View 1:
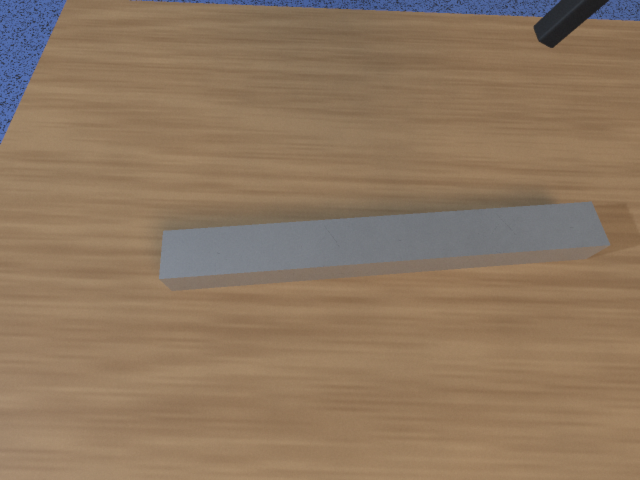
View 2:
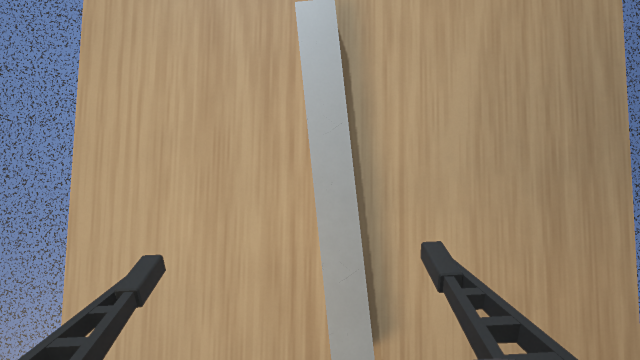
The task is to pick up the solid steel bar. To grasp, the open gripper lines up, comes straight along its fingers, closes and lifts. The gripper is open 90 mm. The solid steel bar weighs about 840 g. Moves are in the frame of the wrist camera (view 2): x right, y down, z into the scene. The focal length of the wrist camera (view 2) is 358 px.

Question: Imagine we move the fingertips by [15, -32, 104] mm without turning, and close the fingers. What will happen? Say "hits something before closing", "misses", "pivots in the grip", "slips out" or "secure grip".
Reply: secure grip

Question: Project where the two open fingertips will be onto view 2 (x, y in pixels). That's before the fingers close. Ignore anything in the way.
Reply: [259, 175] and [398, 168]

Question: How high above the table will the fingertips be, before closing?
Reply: 7 mm
